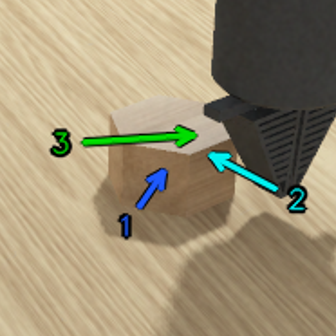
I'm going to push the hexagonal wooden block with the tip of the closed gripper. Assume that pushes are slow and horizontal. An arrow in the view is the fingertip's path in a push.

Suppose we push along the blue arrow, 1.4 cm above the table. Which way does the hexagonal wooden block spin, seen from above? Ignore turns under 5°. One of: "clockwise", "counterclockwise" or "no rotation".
no rotation
